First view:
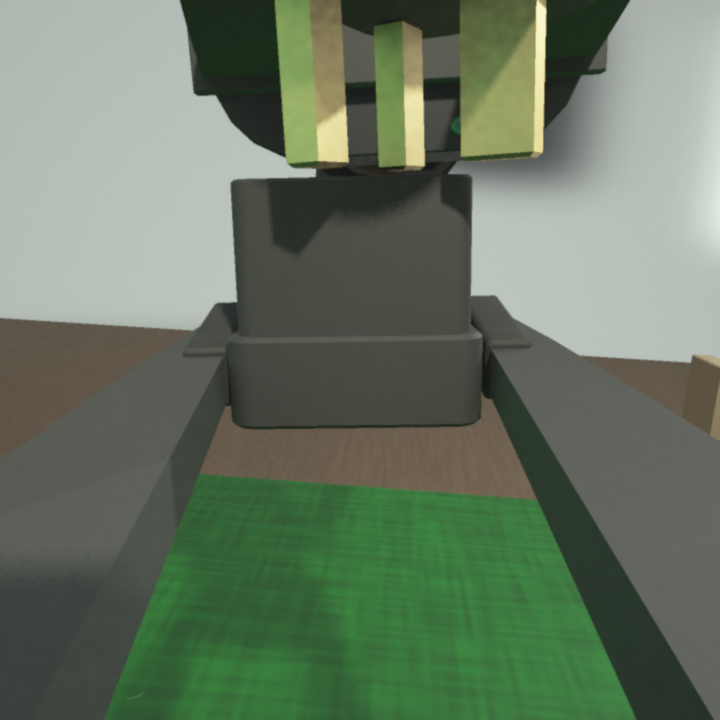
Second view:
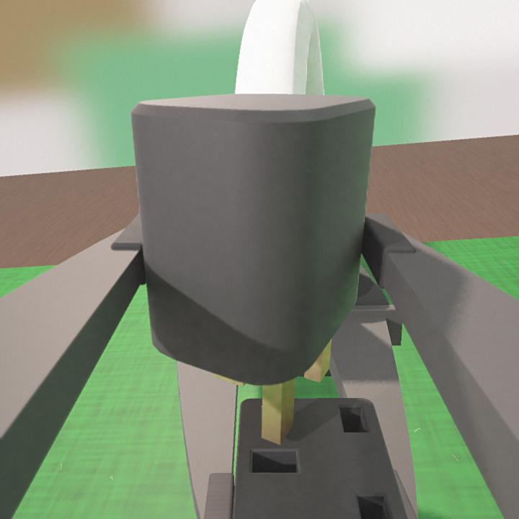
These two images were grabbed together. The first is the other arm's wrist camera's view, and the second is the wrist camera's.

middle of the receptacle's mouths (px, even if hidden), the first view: (354, 186)
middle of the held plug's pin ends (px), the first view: (437, 164)
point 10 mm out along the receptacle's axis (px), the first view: (353, 114)
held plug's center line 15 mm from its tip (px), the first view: (435, 22)
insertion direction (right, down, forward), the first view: [0.02, 0.98, 0.19]
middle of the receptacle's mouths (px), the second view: (313, 460)
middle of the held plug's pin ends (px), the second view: (260, 388)
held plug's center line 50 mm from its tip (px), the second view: (263, 171)
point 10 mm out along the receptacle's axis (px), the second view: (315, 421)
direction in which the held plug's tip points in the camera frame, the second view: [-0.01, 0.92, 0.38]
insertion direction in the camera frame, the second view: [0.02, 0.90, 0.43]
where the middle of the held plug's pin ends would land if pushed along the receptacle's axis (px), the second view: (260, 391)
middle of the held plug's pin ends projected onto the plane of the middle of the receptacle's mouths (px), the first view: (437, 172)
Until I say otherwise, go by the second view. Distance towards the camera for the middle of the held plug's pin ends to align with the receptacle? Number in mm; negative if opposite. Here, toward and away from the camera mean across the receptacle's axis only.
18.9
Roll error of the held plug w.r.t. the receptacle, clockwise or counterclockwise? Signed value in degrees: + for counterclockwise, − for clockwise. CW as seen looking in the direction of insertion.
-27
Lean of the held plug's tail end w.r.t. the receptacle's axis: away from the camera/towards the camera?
away
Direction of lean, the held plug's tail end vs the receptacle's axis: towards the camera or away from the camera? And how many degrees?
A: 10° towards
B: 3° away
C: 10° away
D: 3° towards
B
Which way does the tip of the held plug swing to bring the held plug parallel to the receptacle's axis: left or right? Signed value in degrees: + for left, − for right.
-1
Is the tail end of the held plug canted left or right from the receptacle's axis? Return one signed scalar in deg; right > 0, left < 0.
1
